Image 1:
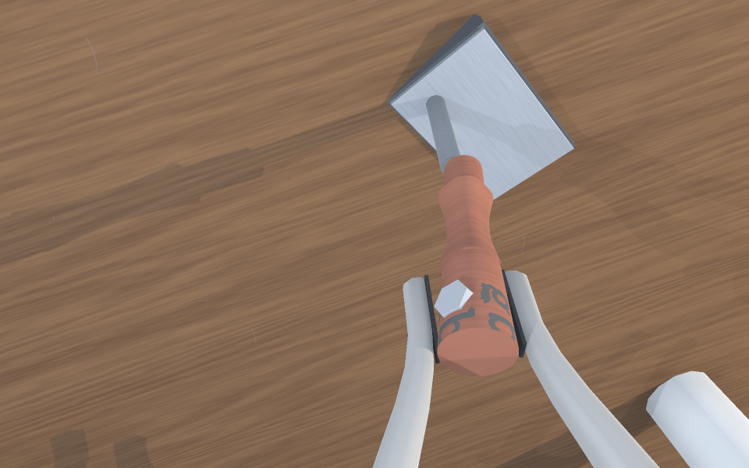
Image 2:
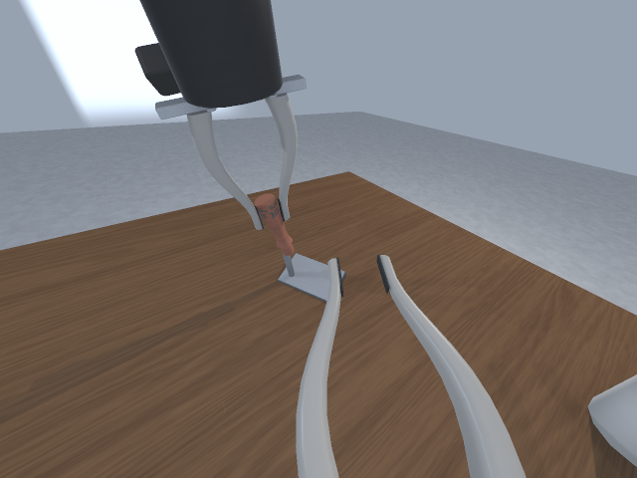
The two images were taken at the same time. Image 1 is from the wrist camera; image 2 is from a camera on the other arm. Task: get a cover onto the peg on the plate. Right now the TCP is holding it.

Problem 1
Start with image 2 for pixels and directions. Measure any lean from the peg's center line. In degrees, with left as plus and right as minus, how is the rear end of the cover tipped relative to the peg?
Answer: +7°
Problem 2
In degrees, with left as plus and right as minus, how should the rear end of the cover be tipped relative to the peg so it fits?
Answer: -7°
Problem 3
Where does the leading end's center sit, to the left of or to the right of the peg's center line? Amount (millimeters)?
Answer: right, 3.7 mm
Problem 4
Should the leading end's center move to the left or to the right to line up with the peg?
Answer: left
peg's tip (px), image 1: [451, 166]
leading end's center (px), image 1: [463, 170]
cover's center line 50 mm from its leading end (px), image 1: [471, 271]
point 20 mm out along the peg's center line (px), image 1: [460, 201]
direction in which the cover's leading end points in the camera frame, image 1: [0.08, -0.66, 0.75]
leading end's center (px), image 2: [288, 251]
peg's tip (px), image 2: [286, 253]
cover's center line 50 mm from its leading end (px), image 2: [274, 221]
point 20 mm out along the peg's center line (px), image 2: [283, 242]
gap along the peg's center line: 2.6 mm
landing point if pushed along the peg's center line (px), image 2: [289, 252]
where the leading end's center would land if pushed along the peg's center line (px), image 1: [461, 166]
